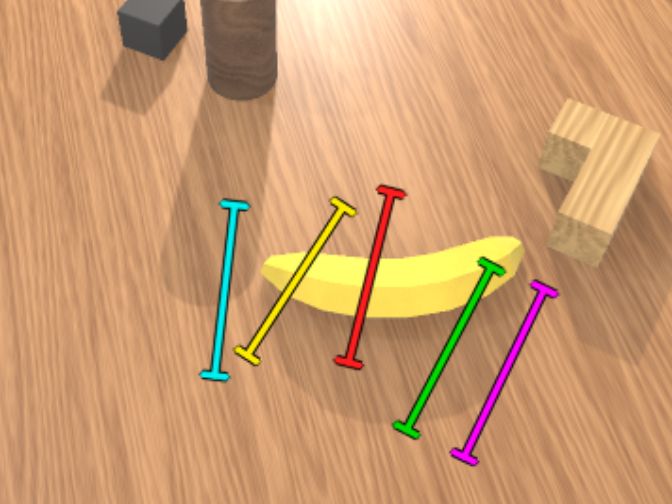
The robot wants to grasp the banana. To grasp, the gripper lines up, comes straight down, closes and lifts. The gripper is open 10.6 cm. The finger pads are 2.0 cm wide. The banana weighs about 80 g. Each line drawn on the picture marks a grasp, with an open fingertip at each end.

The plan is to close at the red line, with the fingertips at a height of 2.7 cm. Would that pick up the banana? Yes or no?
No
